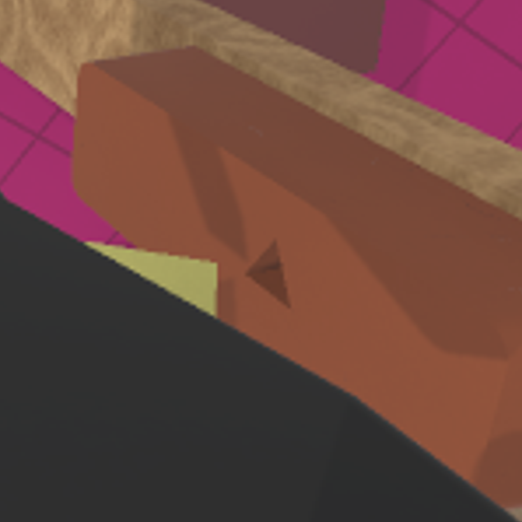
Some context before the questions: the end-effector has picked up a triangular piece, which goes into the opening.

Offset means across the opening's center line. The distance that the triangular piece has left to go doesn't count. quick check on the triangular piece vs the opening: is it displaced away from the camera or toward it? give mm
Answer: away from the camera, 3 mm
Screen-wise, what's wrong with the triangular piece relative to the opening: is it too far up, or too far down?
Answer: It's too far down on the screen.
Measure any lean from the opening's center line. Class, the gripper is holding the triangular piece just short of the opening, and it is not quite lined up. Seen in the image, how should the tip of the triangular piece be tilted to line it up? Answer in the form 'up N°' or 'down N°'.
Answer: up 15°
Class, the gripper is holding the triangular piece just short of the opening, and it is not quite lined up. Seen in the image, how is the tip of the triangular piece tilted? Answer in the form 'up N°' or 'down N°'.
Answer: down 15°
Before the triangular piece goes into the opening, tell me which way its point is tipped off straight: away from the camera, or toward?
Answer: Away
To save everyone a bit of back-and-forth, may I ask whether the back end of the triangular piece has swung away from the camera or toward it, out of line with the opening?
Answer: Toward
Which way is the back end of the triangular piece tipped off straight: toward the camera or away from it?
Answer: The back end is tipped toward the camera.
